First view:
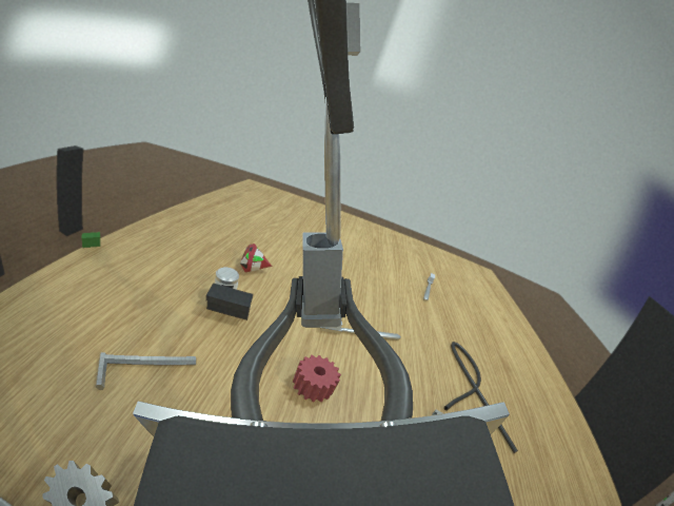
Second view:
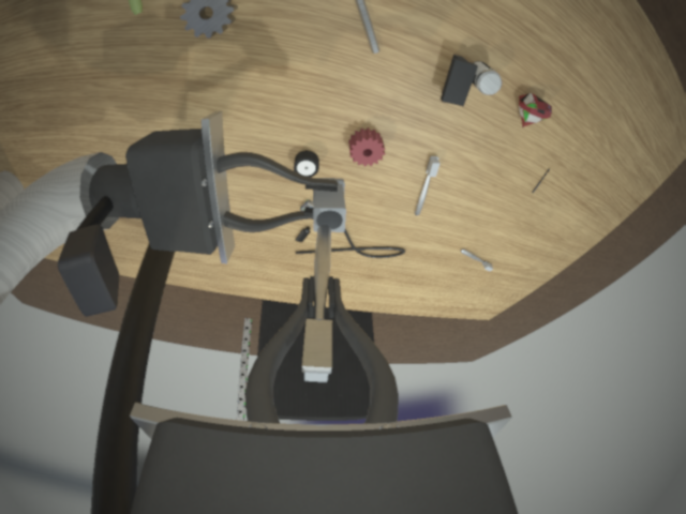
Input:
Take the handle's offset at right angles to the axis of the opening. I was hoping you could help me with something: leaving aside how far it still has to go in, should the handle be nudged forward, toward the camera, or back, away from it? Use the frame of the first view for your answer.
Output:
back
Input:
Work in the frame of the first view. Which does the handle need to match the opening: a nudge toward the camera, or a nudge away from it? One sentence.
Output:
It needs a nudge away from the camera.
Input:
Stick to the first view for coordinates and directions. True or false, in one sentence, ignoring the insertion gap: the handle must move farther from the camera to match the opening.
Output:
True, it must move farther from the camera.
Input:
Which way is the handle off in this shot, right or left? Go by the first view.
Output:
It's off to the right.
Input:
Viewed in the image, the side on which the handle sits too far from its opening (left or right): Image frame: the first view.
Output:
Right
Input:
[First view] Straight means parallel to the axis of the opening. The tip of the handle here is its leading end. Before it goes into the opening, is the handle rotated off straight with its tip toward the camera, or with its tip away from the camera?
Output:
It's rotated with its tip away from the camera.
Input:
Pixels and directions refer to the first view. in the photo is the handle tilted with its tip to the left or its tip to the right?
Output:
right
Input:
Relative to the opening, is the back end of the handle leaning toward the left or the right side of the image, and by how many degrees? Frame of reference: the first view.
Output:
Toward the left side, 3 degrees
